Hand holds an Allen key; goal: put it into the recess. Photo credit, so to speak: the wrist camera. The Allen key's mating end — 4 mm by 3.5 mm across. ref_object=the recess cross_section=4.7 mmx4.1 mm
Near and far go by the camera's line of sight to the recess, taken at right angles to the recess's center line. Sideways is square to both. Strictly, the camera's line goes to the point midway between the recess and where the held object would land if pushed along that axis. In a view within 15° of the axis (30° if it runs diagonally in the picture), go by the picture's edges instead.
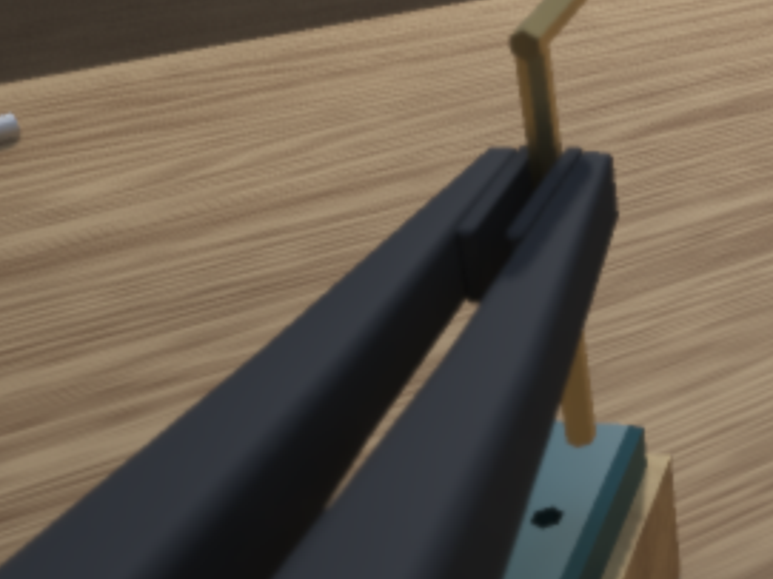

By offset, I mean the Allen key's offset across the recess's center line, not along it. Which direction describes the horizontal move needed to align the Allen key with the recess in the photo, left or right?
Left

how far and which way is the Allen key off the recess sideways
5.7 mm right

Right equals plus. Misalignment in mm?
5.7 mm
